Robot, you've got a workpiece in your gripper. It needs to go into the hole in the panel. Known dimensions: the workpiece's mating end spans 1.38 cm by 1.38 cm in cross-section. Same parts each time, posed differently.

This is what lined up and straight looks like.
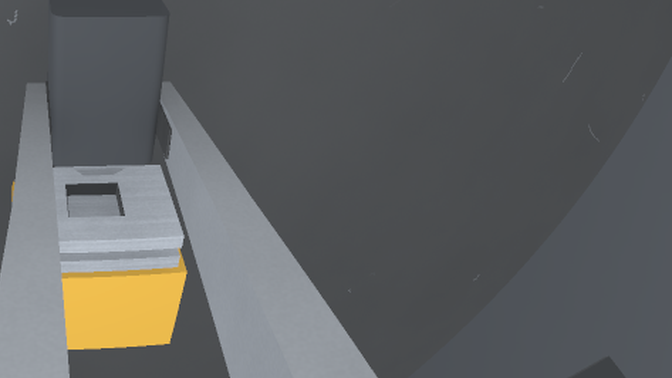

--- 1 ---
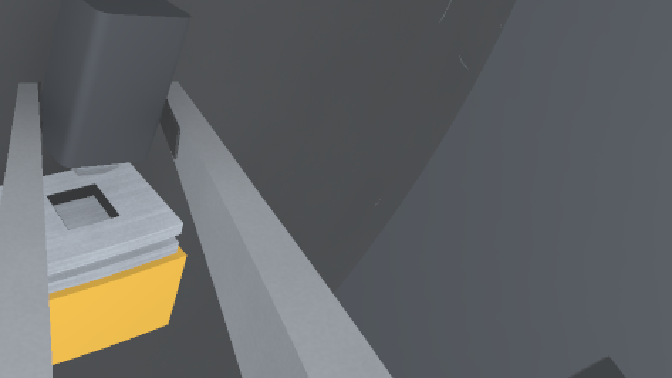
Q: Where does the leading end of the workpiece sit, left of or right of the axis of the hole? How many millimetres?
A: 0.5 mm left

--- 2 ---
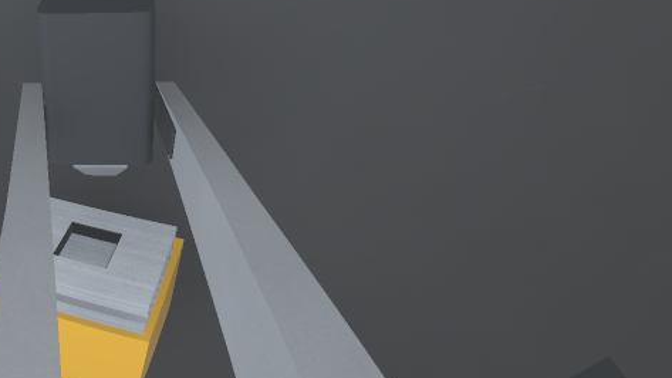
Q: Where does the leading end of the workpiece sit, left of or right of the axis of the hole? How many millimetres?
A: 2.0 mm right

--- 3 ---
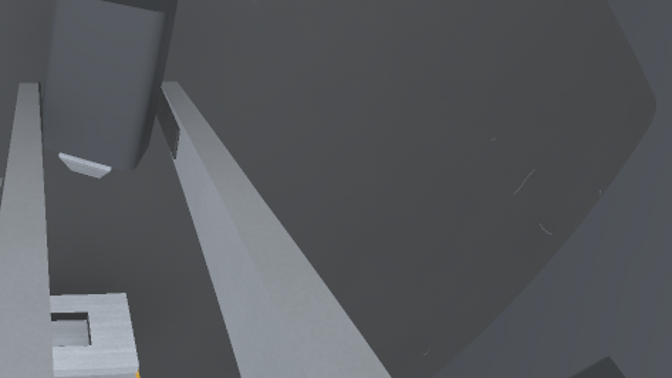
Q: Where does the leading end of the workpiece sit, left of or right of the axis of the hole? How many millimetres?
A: 3.3 mm right

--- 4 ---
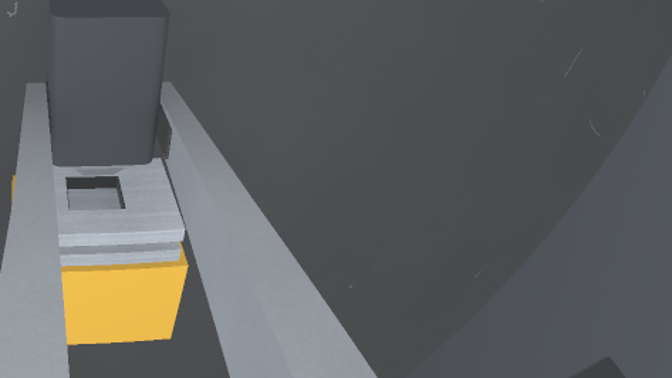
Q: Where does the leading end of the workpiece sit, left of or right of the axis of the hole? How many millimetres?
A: 0.0 mm
